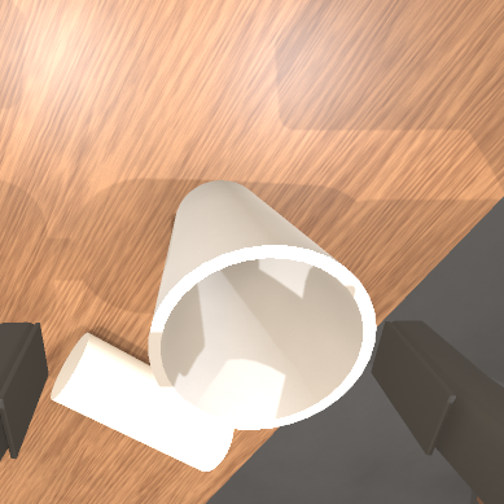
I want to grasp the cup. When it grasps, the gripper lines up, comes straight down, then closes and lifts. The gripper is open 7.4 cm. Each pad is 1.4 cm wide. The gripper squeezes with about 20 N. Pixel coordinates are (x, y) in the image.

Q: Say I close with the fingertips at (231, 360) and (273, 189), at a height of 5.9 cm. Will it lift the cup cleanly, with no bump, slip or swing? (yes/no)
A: yes
